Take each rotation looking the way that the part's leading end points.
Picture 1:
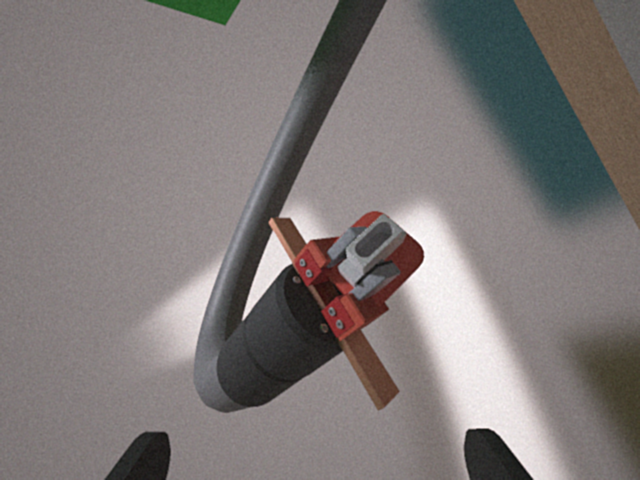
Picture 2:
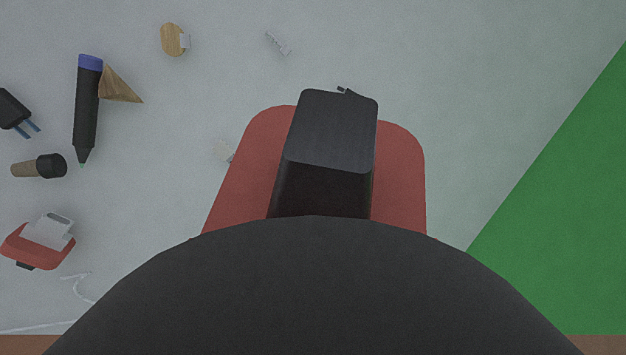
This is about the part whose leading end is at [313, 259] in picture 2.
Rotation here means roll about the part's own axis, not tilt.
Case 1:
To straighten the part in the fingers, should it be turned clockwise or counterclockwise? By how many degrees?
11° counterclockwise
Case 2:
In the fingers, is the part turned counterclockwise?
no
